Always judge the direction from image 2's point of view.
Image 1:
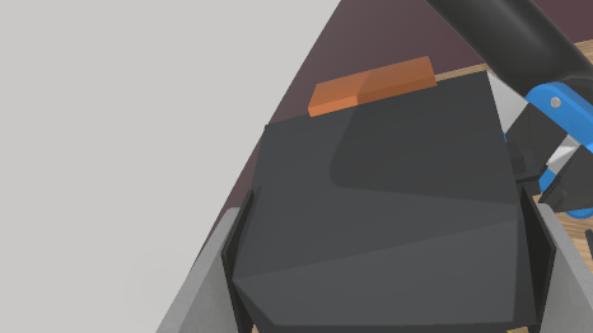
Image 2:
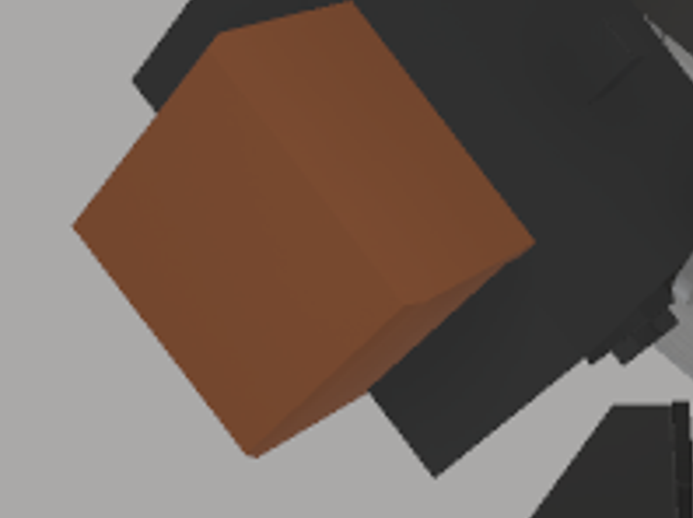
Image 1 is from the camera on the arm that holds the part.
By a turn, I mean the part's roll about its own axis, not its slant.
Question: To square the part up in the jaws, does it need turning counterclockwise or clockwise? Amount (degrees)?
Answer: 14° counterclockwise
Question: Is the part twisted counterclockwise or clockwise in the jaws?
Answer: clockwise
